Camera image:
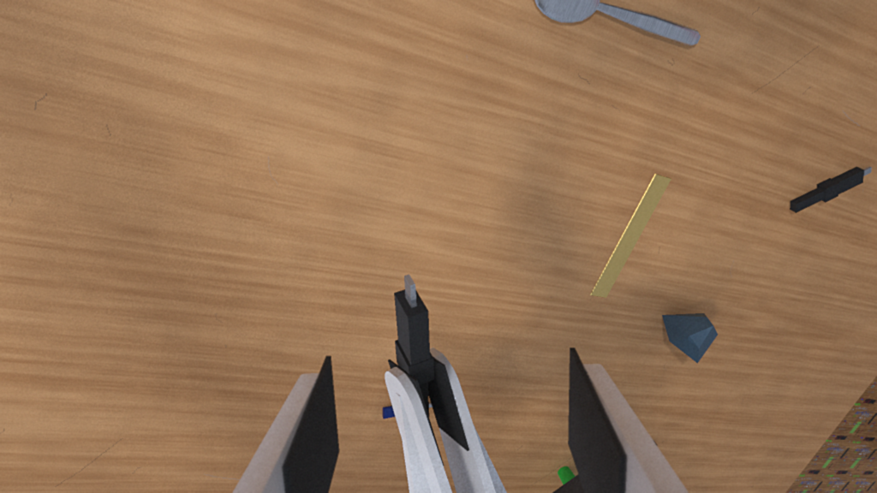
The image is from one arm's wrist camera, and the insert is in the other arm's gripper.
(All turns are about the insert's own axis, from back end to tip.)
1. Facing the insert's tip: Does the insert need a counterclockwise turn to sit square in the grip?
yes
